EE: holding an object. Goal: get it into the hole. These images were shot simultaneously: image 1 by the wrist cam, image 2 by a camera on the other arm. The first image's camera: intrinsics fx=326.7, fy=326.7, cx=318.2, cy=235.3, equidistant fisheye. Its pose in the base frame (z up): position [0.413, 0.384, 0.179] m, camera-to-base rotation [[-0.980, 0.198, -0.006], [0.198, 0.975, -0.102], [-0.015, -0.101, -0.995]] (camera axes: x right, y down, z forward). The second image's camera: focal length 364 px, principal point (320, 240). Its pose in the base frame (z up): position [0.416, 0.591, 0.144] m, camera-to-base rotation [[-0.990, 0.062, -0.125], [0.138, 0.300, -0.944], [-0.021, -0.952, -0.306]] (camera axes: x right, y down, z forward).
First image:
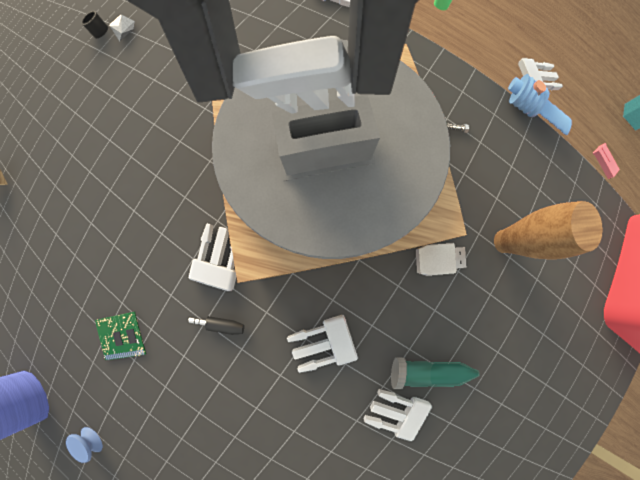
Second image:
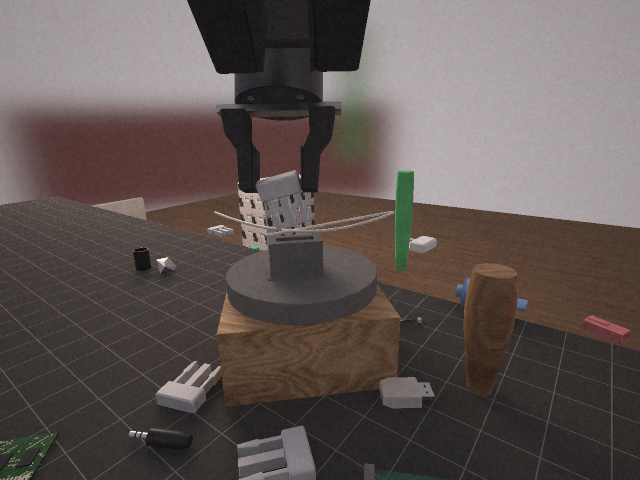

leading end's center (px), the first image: (321, 100)
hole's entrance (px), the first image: (325, 123)
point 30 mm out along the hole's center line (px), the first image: (325, 82)
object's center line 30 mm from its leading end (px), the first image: (294, 72)
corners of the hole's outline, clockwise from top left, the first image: (287, 121), (357, 108), (362, 126), (291, 139)
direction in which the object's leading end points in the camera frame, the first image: [0.26, -0.12, 0.96]
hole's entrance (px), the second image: (294, 238)
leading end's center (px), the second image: (293, 224)
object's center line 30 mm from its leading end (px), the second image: (280, 189)
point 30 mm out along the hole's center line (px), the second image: (293, 199)
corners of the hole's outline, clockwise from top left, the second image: (276, 238), (312, 235), (314, 239), (276, 241)
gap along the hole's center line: 9.3 mm
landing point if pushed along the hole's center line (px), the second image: (294, 236)
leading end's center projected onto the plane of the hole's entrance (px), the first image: (321, 111)
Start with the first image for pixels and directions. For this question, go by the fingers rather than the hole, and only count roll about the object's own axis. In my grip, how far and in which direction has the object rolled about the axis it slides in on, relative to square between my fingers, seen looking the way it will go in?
2° counterclockwise
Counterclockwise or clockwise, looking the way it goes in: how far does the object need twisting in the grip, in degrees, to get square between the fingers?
clockwise, 2 degrees
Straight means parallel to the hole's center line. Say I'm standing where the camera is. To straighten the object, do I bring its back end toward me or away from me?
Away
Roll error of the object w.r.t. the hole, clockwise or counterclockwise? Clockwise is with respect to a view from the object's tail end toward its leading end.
clockwise
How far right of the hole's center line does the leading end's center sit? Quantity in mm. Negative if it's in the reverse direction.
-1.3
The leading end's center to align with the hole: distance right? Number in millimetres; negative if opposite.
1.3
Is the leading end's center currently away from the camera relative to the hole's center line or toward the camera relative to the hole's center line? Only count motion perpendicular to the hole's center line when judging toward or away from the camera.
away
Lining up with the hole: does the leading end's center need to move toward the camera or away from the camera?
toward
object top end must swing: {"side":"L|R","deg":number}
{"side":"R","deg":14}
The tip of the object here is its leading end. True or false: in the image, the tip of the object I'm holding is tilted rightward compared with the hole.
True
